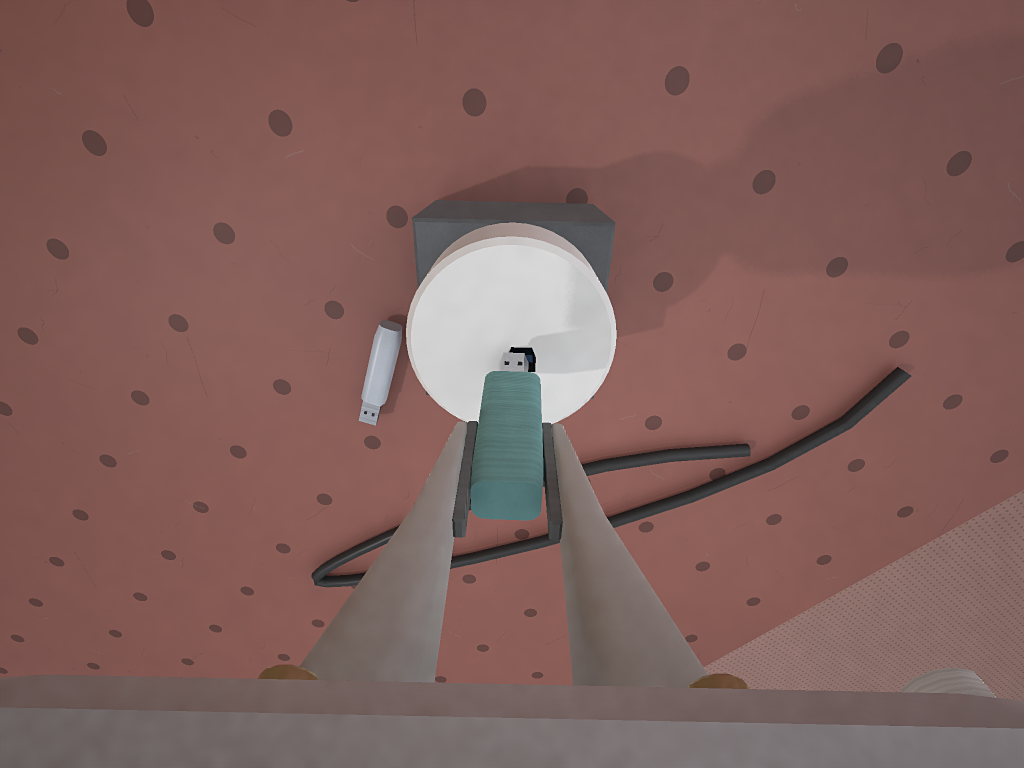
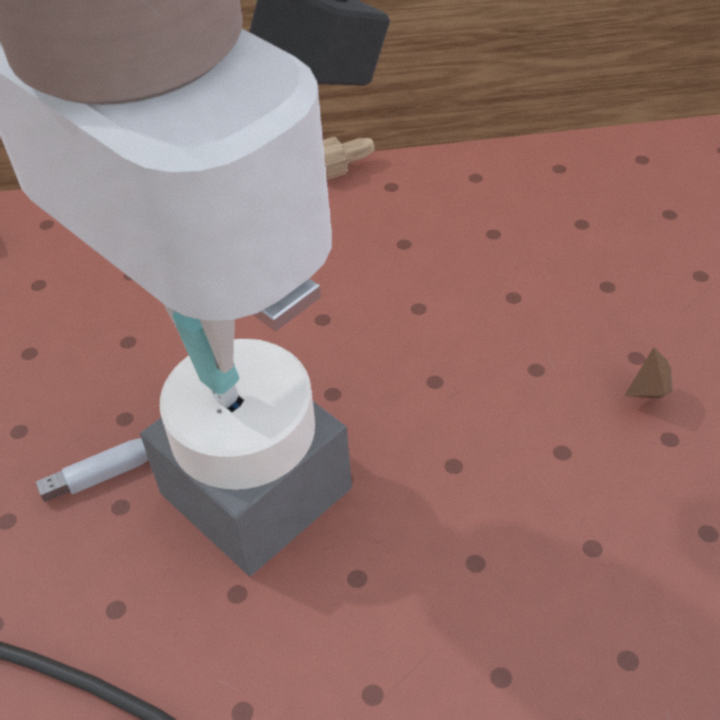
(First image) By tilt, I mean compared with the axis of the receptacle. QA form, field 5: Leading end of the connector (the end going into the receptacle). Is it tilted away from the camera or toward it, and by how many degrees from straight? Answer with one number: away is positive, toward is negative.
-6°
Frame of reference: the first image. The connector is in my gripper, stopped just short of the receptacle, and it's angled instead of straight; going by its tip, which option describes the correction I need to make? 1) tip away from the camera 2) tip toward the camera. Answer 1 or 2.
1
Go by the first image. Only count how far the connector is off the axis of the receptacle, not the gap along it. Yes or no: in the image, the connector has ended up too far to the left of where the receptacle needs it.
Yes
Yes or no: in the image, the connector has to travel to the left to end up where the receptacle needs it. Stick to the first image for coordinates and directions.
No
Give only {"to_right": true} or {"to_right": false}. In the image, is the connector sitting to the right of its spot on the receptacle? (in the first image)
{"to_right": false}
